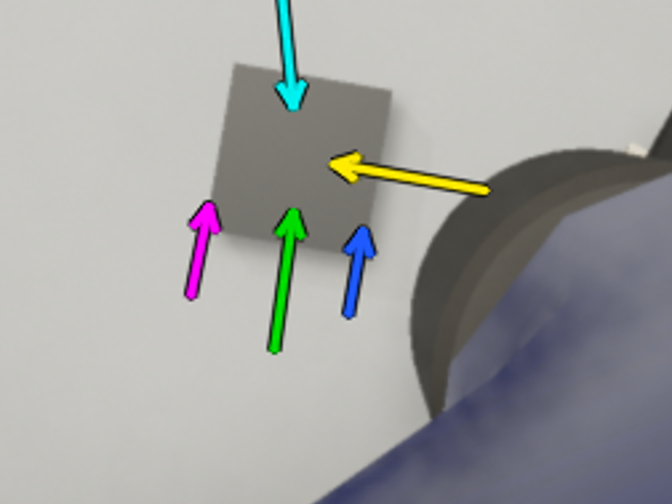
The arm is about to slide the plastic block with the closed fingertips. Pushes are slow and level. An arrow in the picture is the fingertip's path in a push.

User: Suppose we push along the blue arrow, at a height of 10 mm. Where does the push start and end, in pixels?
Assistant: From (348, 313) to (363, 231)

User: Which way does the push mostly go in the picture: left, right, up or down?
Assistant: up

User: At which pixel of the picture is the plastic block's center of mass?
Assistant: (299, 157)

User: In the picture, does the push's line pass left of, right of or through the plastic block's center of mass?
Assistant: Right of it

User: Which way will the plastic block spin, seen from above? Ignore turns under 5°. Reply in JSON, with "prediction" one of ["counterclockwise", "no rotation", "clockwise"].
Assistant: {"prediction": "counterclockwise"}
